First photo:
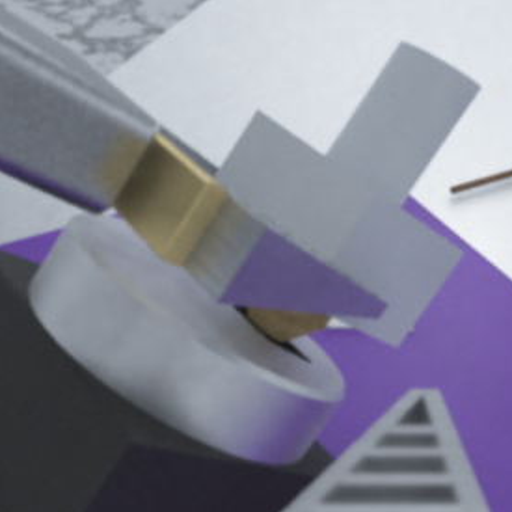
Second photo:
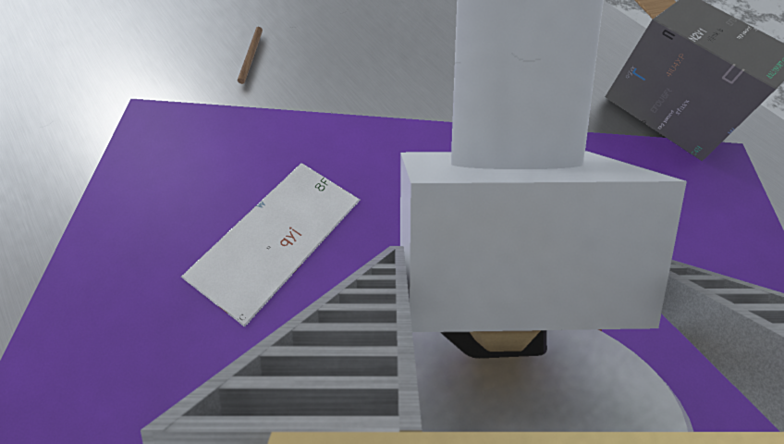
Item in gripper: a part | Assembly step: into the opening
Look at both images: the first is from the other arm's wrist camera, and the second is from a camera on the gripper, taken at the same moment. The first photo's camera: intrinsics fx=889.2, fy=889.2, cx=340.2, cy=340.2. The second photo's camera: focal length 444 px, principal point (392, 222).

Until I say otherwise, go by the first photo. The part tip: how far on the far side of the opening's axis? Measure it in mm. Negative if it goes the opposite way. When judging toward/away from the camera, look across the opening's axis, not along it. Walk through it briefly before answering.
The first photo: tip at (262, 326), opening at (266, 328)
The second photo: tip at (502, 344), opening at (499, 340)
Let g be the gap along the axis, d the offset away from the first photo's camera, and s the offset to the right in the first photo
s ≈ -1.3 mm
In the first photo it looks -0.2 mm out along the axis: 0.98 g + 0.2 d = -0.2
In the second photo it looks 0.9 mm across the axis (right is positive): -0.87 d + 0.49 s = 0.9
Solving: g = 0.2 mm, d = -1.8 mm
Answer: -1.8
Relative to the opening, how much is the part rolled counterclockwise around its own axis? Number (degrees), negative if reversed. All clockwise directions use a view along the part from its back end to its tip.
-3
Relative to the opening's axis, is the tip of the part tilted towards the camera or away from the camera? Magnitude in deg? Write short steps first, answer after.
If it were straight, the part would be seen about 79° from end-on
It's seen about 79° from end-on
Its back end leans 79 - 79 = 0°
Answer: 0°
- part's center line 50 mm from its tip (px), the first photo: (355, 189)
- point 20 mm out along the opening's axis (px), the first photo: (302, 275)
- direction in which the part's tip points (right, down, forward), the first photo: [-0.56, 0.81, 0.16]
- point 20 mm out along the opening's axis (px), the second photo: (504, 278)
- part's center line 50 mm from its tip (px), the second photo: (515, 175)
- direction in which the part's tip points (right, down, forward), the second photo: [0.00, 0.96, 0.29]
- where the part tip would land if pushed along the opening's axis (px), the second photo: (502, 344)
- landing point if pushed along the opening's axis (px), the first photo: (262, 327)
